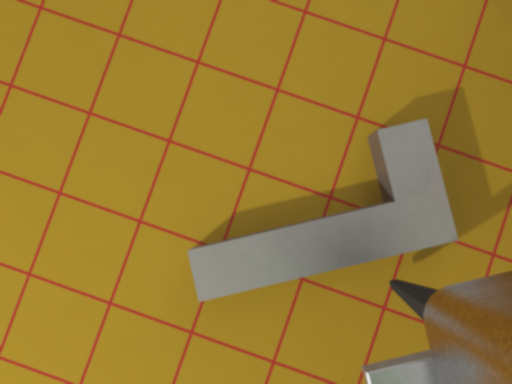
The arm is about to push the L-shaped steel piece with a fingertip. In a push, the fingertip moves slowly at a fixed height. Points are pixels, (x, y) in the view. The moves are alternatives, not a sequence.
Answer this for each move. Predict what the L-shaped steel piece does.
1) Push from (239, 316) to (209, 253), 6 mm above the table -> It slides, and turns clockwise by about 15° (seen from above).
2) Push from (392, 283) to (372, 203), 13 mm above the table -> It slides, and turns counterclockwise by about 20° (seen from above).
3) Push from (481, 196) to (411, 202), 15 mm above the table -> It slides along with almost no turn.
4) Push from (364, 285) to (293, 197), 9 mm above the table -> It slides, and turns clockwise by about 30° (seen from above).
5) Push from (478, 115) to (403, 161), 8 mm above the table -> It slides along with almost no turn.
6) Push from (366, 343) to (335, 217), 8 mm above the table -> It slides along with almost no turn.
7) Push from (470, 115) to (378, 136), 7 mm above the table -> It slides, and turns counterclockwise by about 10° (seen from above).
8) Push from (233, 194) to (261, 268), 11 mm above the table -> It slides, and turns counterclockwise by about 15° (seen from above).
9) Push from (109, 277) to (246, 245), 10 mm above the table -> It slides along with almost no turn.
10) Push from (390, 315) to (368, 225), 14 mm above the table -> It slides, and turns counterclockwise by about 15° (seen from above).
